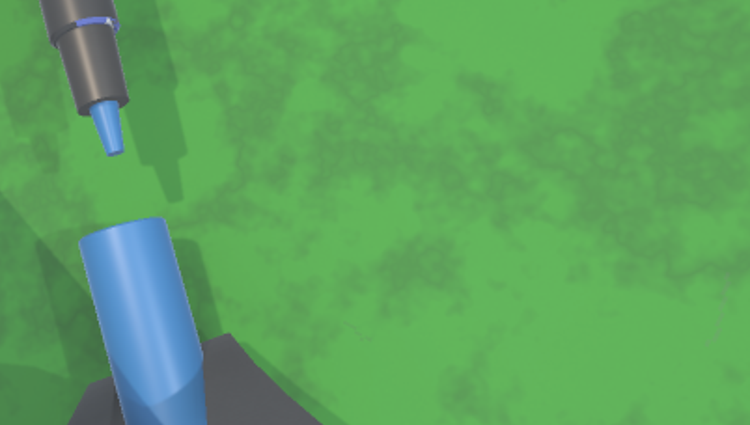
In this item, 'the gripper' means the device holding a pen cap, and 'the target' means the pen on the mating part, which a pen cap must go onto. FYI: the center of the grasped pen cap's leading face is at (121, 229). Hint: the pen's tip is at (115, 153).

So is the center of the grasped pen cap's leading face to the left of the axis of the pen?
yes
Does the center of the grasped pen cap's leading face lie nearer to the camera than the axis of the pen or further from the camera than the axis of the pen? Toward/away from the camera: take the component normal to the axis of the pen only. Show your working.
Leading end at (121, 229), pen at (115, 153)
Gap along the axis ≈ 9.8 mm
Pushed straight on, it lands at (106, 171)
Its miss has a component of 14.7 px further from the camera
Scale that way ≈ 1.57 px/mm
Offset = 14.7 / 1.57 = 9.4 mm
Final answer: further
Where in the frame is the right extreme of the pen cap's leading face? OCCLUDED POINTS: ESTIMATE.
(164, 218)
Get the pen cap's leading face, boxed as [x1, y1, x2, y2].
[78, 216, 164, 242]
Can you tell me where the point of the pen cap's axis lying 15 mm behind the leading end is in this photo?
(146, 323)
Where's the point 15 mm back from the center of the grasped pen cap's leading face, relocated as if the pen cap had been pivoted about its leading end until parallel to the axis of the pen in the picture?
(145, 323)
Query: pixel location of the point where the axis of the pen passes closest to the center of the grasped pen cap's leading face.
(132, 216)
